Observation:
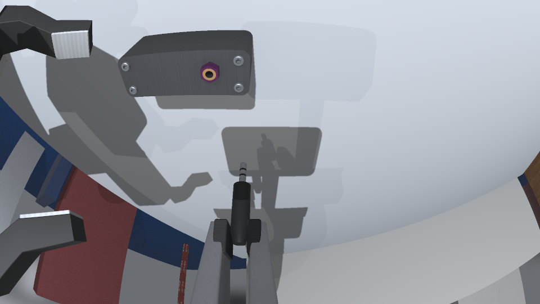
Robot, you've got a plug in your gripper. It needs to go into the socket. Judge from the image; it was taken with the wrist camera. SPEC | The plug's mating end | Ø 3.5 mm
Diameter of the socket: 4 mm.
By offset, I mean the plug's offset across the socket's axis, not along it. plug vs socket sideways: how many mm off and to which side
25.1 mm, right

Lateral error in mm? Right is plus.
25.1 mm

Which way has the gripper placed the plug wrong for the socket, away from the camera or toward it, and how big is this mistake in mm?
Away from the camera, 36.1 mm.

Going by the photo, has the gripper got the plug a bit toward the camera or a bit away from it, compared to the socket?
A bit away from the camera, 36.1 mm.
